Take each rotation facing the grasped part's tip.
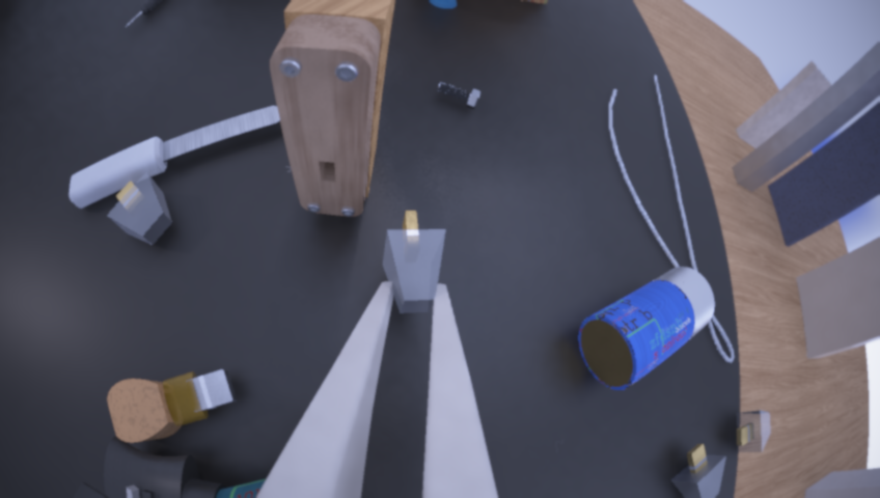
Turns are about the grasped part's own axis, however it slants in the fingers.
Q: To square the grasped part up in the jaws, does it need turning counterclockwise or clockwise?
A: clockwise
